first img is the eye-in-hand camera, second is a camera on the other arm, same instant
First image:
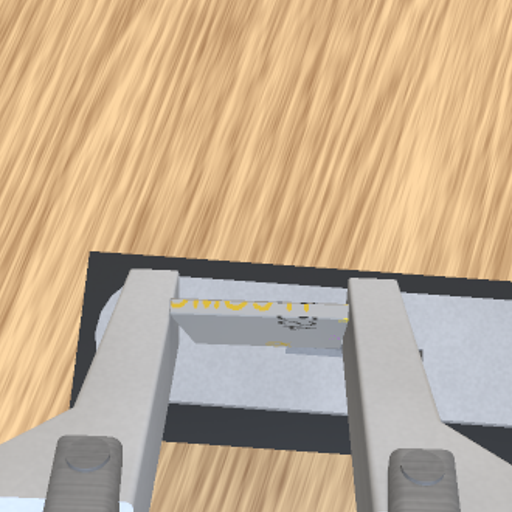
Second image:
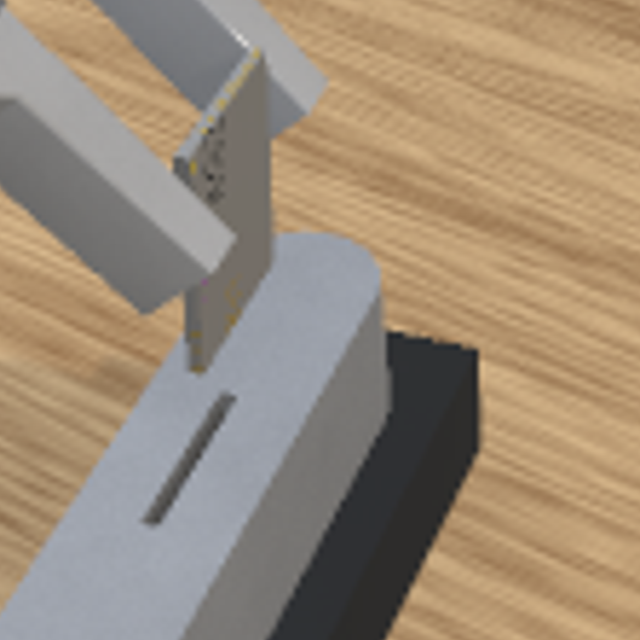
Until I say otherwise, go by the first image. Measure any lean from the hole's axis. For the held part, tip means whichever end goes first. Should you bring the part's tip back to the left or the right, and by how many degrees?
The left, 3°
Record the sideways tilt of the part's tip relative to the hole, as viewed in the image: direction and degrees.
Right, 3°
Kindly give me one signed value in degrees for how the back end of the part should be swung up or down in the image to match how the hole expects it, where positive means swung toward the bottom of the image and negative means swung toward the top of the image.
+2°
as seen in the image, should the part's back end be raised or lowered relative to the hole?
it should be lowered.
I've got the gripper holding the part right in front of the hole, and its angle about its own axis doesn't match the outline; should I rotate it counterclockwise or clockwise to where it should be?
Rotate it 2° clockwise.
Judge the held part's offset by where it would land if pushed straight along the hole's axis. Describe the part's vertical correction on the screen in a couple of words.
Move it down
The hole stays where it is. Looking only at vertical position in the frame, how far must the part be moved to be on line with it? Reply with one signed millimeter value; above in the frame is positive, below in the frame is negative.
-1.1 mm
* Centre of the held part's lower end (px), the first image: [267, 339]
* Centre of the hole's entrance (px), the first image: [354, 351]
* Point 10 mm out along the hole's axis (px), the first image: [360, 346]
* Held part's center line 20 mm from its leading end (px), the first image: [262, 322]
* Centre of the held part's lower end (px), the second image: [232, 316]
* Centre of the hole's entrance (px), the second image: [190, 457]
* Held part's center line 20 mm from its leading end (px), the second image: [225, 184]
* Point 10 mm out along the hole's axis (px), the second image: [181, 397]
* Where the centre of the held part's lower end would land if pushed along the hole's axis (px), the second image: [239, 376]
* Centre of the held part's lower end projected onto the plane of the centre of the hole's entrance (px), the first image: [267, 345]
